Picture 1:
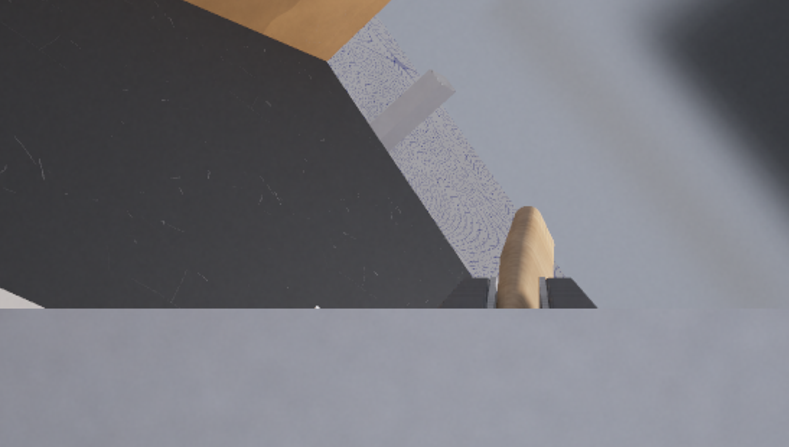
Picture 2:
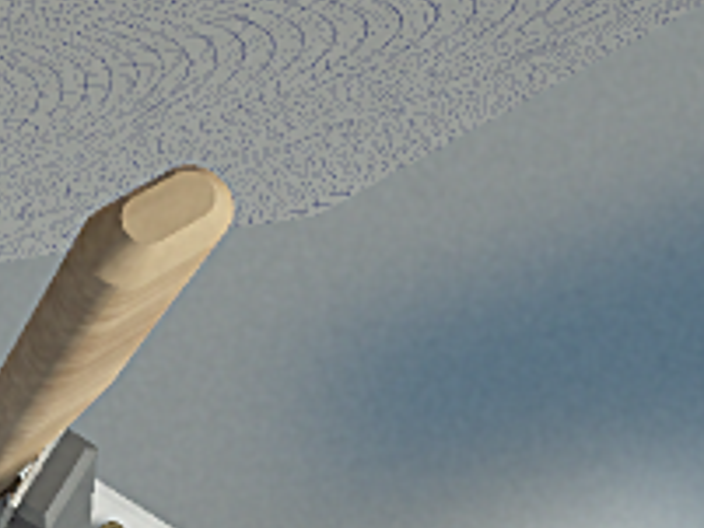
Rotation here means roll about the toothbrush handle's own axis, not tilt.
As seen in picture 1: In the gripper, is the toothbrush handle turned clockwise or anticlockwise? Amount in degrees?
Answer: anticlockwise, 25°

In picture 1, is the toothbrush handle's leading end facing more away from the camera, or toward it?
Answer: away
